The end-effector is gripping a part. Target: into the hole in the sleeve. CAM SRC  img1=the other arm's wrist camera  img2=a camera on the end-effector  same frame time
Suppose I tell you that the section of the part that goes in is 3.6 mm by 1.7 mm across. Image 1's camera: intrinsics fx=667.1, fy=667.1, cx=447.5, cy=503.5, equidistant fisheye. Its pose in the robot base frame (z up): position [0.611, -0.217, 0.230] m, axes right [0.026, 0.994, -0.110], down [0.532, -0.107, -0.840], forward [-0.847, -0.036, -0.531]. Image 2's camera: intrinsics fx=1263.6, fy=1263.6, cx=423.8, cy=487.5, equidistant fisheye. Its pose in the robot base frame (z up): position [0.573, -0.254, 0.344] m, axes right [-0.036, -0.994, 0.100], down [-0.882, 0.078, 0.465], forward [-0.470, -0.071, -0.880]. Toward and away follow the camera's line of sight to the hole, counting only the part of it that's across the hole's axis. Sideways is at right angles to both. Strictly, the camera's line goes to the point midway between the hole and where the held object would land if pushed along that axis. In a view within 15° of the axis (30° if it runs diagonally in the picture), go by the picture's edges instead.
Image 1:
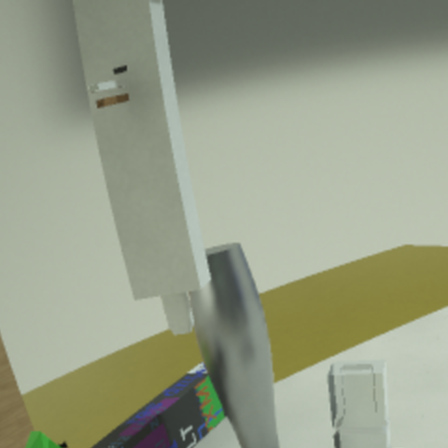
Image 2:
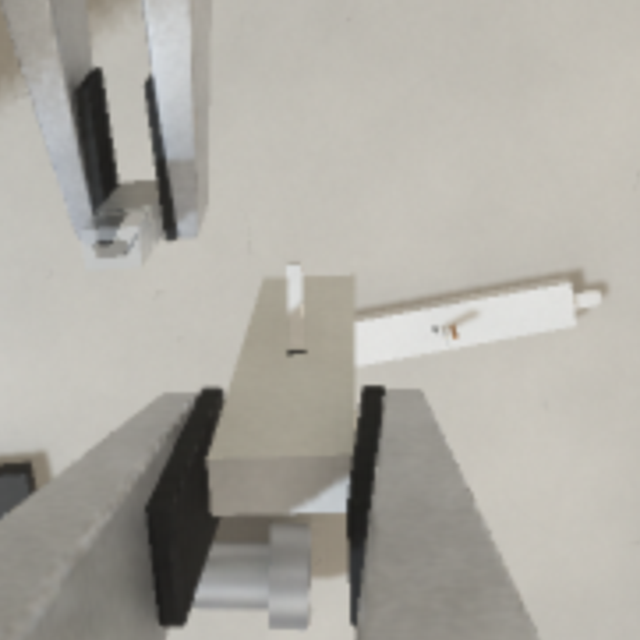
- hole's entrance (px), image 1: [357, 367]
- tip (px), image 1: [183, 332]
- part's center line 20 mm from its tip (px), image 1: [150, 191]
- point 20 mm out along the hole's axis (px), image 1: [346, 212]
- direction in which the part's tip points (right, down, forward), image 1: [0.06, 0.79, 0.61]
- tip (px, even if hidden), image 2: [311, 281]
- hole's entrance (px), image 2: [111, 248]
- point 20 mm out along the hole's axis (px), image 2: [68, 306]
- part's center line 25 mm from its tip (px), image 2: [303, 340]
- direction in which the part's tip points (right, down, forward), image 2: [-0.05, -0.38, 0.92]
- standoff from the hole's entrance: 5.3 mm
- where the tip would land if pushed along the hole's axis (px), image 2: [315, 267]
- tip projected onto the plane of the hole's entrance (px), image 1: [189, 368]

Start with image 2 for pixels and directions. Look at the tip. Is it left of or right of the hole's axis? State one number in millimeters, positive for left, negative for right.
-22.6

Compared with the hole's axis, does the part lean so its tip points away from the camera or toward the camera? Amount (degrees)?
6 degrees away

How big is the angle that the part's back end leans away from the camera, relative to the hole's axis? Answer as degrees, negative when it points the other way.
-6

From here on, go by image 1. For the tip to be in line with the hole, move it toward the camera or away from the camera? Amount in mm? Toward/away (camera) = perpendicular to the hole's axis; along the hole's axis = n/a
9.8 mm toward

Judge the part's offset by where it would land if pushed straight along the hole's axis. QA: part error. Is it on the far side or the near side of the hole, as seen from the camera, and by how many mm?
Far side, 9.8 mm
